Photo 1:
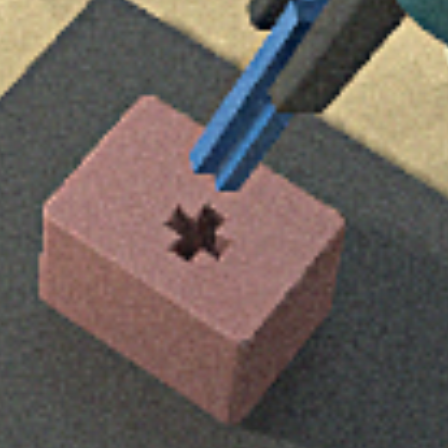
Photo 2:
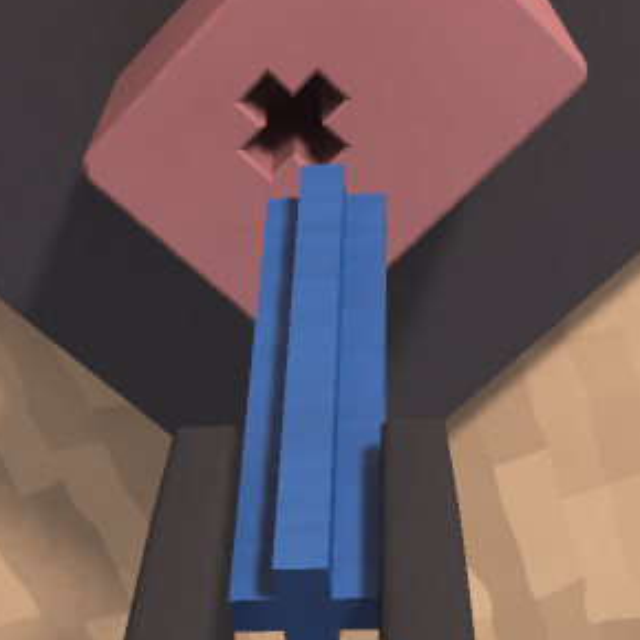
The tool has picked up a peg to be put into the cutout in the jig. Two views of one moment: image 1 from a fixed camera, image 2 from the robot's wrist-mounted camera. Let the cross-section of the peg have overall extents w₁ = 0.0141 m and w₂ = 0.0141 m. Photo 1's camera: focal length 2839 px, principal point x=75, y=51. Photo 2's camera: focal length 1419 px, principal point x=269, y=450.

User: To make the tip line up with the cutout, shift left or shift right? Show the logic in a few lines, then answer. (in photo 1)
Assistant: Tip at x=220, y=163, cutout at x=199, y=232
Gap along the axis ≈ 20.8 mm
Pushed straight in, it lands at x=214, y=214
Its miss has a component of 13.1 px right
Scale that way ≈ 4.46 px/mm
Offset = 13.1 / 4.46 = 2.9 mm
So: Left
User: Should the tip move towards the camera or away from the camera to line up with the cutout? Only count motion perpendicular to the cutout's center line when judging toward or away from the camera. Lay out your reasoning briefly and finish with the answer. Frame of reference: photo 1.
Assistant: Photo 1: tip at x=220, y=163, cutout at x=199, y=232
Photo 2: tip at x=327, y=212, cutout at x=293, y=126
Let g be the gap along the axis, d the offset away from photo 1's camera, and s the offset to the right in photo 1
s ≈ 2.9 mm
In photo 1 it looks 15.3 mm out along the axis: 0.52 g + 0.85 d = 15.3
In photo 2 it looks 4.5 mm across the axis (right is positive): 0.98 d - 0.2 s = 4.5
Solving: g = 20.9 mm, d = 5.2 mm
So: Towards
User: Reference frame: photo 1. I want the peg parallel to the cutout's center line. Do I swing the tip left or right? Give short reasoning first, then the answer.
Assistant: Tip at x=220, y=163
20 mm back along its center line: x=254, y=115
If it were straight, that would be at x=226, y=112
The difference has a component of 27.6 px right
At about 4.7 px/mm, that's 27.6 / 4.7 = 5.9 mm
Its rear end leans asin(5.9 / 20) = 17° that way, so its tip points left
So: Right
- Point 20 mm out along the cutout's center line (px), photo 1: x=204, y=184
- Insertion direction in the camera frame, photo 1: [-0.02, 0.57, 0.82]
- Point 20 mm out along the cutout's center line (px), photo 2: x=291, y=177
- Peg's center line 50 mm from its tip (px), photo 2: x=311, y=531
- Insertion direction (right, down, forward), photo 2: [0.03, -0.51, 0.86]
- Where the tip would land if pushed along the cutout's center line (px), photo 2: x=325, y=155
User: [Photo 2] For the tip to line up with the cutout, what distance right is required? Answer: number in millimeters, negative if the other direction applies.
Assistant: -4.3
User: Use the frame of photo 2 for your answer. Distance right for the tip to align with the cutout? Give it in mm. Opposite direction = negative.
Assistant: -4.3
